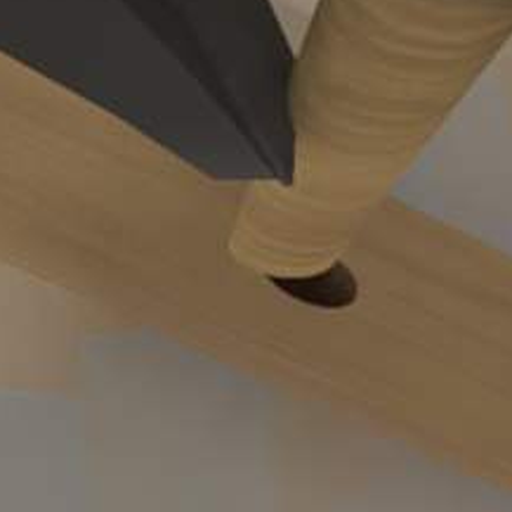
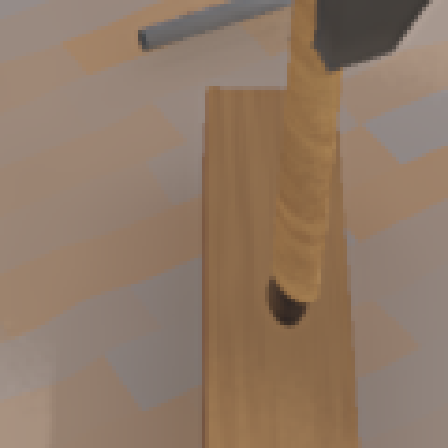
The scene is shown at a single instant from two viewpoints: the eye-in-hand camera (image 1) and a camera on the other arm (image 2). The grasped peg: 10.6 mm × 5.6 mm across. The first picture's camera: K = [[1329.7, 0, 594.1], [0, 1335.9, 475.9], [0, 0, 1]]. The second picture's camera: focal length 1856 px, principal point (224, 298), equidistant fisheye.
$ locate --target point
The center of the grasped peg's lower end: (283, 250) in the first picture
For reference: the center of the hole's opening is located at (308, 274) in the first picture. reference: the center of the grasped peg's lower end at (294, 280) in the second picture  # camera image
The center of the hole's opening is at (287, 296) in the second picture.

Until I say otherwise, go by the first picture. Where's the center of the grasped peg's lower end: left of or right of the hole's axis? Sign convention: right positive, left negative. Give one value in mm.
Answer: -3
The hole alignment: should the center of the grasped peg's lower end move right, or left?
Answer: right
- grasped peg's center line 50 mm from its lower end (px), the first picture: (372, 92)
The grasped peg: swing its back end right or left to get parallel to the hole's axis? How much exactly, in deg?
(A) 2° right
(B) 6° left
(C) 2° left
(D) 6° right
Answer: B
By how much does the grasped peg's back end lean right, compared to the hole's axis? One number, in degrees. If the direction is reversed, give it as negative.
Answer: 6
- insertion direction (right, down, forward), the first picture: [-0.23, 0.09, 0.97]
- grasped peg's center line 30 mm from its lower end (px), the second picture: (310, 113)
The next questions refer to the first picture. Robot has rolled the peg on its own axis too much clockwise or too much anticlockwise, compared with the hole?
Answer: anticlockwise
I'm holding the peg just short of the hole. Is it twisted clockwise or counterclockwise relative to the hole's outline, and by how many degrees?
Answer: Counterclockwise, 23 degrees.
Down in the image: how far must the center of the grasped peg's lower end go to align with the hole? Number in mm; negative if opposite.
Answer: 1
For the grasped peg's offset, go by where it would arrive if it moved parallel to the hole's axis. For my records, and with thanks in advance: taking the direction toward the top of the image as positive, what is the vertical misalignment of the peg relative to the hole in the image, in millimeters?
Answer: +1 mm
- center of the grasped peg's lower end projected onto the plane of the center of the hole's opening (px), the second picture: (291, 311)
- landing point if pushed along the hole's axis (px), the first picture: (283, 266)
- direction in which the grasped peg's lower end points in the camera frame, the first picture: [-0.34, 0.04, 0.94]
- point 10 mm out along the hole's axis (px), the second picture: (292, 251)
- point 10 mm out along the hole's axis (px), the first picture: (310, 249)
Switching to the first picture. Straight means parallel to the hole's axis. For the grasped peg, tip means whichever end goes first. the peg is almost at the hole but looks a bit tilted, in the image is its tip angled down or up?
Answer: its tip is angled up.
